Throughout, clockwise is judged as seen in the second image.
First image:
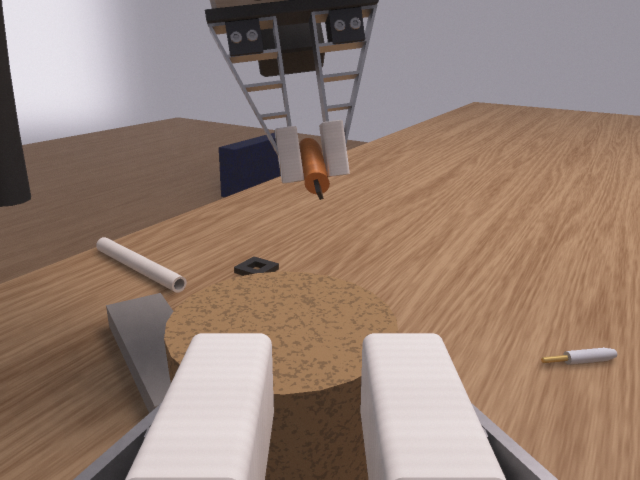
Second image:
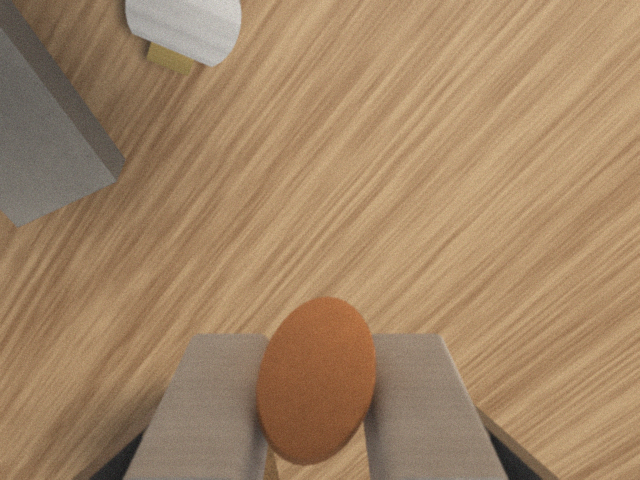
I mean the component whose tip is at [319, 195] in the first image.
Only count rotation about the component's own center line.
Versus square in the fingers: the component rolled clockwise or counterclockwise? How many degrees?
15.1° clockwise
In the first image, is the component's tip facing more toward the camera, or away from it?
toward
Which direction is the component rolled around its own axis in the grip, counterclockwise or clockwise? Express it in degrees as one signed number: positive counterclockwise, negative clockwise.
-15.1
